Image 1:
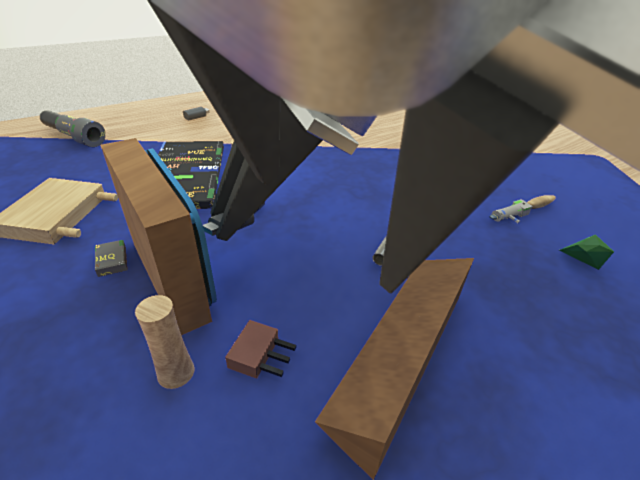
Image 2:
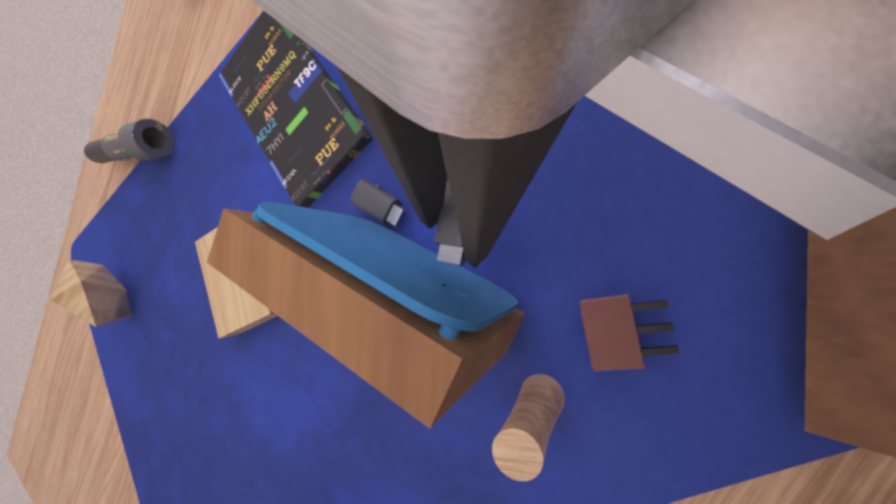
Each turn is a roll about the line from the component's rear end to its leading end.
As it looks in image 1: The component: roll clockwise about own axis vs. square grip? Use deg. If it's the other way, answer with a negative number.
-11.1
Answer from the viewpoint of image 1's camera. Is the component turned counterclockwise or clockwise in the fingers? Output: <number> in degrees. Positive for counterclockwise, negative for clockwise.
+11.1
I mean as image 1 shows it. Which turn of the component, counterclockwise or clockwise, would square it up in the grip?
Clockwise
